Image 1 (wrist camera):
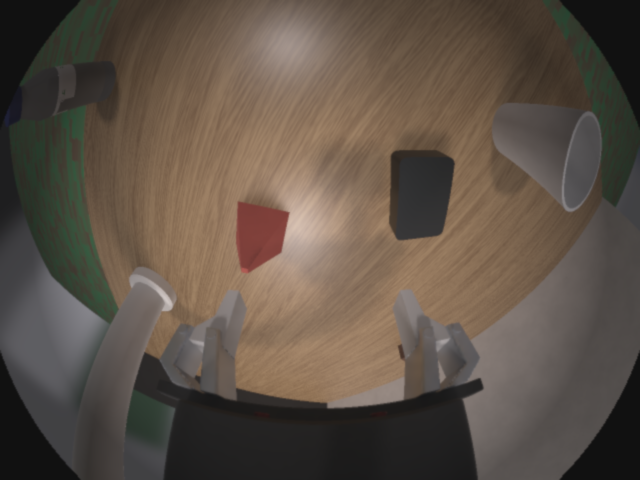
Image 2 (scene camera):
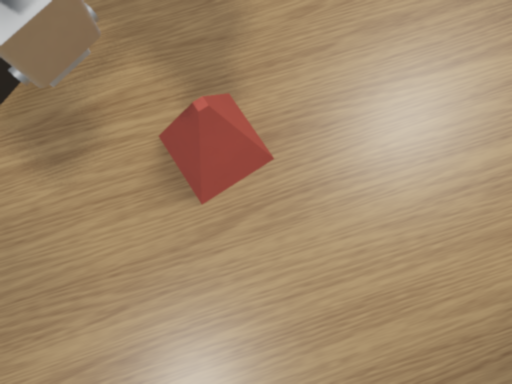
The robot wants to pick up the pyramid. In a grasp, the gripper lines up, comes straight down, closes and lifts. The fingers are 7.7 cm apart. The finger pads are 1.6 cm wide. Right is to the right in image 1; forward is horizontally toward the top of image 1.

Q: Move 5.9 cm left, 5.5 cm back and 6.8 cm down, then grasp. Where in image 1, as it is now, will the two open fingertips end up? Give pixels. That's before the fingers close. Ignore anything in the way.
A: (218, 275) and (296, 277)

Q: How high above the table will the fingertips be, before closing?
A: 4.3 cm

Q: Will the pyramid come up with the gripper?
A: No
